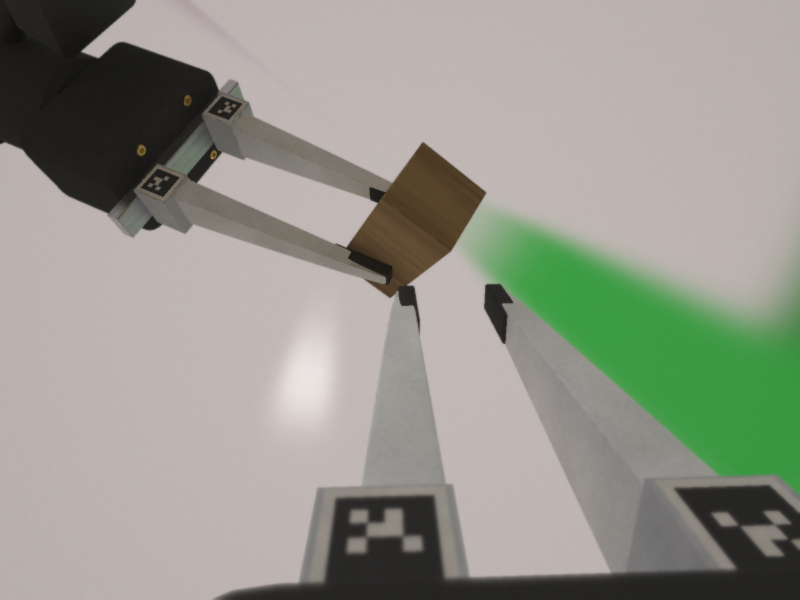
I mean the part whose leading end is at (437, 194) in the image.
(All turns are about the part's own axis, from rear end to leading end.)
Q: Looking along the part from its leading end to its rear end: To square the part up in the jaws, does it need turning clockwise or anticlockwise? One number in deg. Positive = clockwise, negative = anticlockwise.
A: -4.6
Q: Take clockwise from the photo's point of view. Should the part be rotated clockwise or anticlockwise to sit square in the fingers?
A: anticlockwise
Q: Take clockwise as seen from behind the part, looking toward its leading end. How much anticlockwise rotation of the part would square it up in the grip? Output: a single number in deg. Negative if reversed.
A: -4.6
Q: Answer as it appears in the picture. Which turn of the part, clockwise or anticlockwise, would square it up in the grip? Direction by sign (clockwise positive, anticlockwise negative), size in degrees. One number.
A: -4.6
